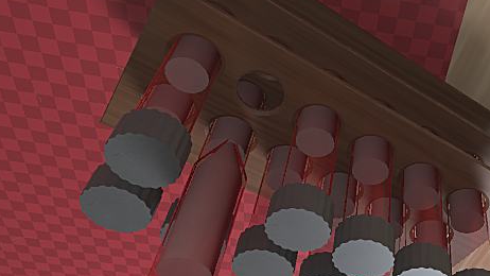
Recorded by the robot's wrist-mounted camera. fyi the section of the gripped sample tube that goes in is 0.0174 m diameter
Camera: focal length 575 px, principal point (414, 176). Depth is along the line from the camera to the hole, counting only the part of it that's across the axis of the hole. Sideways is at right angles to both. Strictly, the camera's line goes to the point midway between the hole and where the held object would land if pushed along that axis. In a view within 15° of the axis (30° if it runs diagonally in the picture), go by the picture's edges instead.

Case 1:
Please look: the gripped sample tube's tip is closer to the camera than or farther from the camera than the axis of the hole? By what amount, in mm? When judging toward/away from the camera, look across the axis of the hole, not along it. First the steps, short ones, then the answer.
Tip at (231, 144), hole at (259, 93)
Gap along the axis ≈ 28.1 mm
Pushed straight in, it lands at (248, 96)
Its miss has a component of 6.5 px farther from the camera
Scale that way ≈ 2.07 px/mm
Offset = 6.5 / 2.07 = 3.1 mm
Final answer: 3.1 mm farther

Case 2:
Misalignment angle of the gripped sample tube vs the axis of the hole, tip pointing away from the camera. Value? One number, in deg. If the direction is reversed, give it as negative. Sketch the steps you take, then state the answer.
If it were straight, the gripped sample tube would be seen about 43° from end-on
It's seen about 43° from end-on
Its rear end leans 43 - 43 = 0°
Final answer: 0

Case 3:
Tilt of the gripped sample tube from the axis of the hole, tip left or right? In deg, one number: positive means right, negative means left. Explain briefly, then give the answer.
Tip at (231, 144)
50 mm back along its center line: (189, 259)
If it were straight, that would be at (189, 259)
The difference has a component of 0.0 px left
At about 3.74 px/mm, that's 0.0 / 3.74 = 0.0 mm
Its rear end leans asin(0.0 / 50) = 0° that way
Final answer: 0

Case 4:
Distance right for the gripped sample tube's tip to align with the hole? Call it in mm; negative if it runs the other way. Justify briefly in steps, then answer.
Tip at (231, 144), hole at (259, 93)
Gap along the axis ≈ 28.1 mm
Pushed straight in, it lands at (248, 96)
Its miss has a component of 10.2 px left
Scale that way ≈ 2.76 px/mm
Offset = 10.2 / 2.76 = 3.7 mm
Final answer: 3.7

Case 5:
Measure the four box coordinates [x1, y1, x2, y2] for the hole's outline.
[235, 73, 283, 112]

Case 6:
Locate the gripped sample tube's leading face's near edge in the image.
(232, 139)

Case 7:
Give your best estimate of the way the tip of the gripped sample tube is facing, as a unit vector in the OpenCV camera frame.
[0.00, -0.69, 0.73]

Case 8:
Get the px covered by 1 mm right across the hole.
2.8
